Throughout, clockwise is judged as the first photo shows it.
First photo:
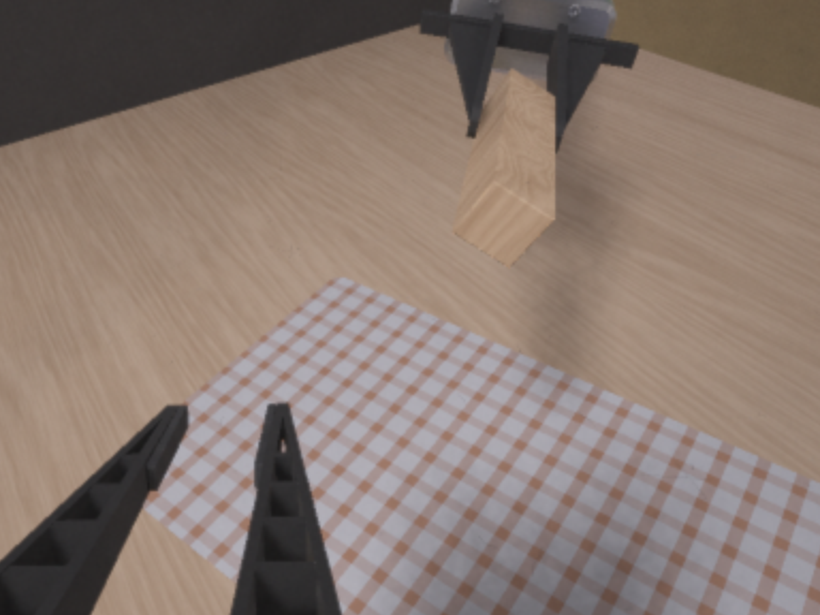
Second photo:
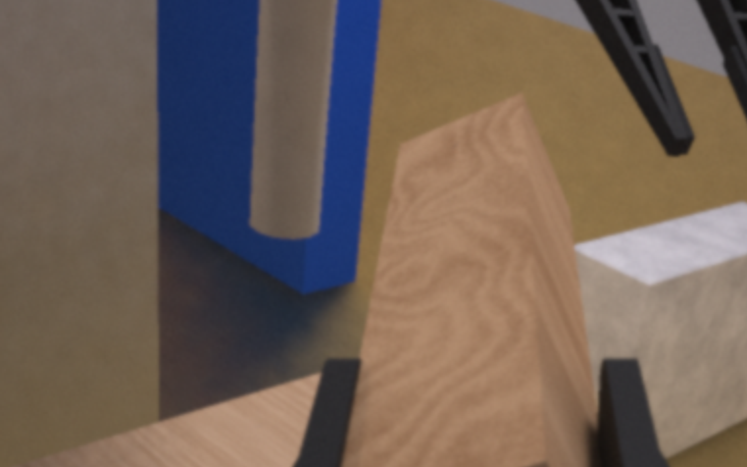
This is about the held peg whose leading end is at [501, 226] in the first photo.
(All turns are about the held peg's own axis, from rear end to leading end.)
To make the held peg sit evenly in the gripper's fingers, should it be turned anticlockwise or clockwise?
anticlockwise
